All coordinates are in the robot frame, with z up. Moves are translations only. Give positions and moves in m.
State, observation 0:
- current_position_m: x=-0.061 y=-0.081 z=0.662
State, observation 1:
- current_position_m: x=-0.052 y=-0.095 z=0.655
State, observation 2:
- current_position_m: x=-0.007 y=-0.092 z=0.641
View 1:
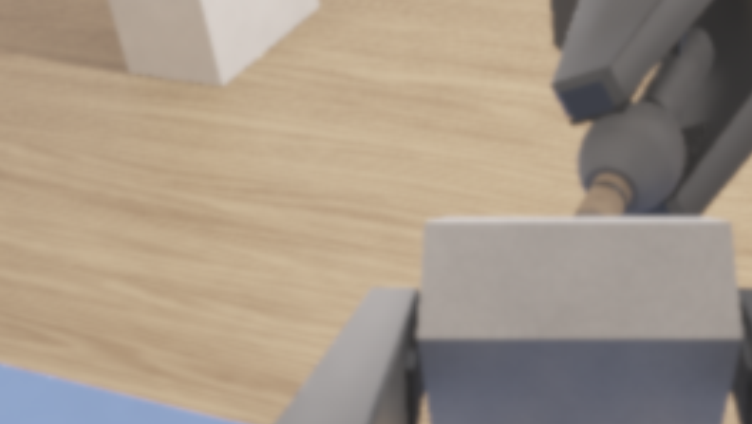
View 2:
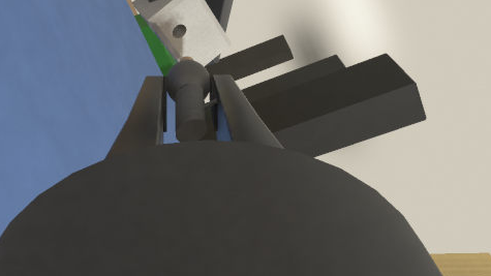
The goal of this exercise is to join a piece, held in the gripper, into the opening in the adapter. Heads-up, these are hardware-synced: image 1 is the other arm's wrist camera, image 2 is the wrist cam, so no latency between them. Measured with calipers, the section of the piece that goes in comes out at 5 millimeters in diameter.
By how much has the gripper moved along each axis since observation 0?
x=0.054 y=-0.011 z=-0.021
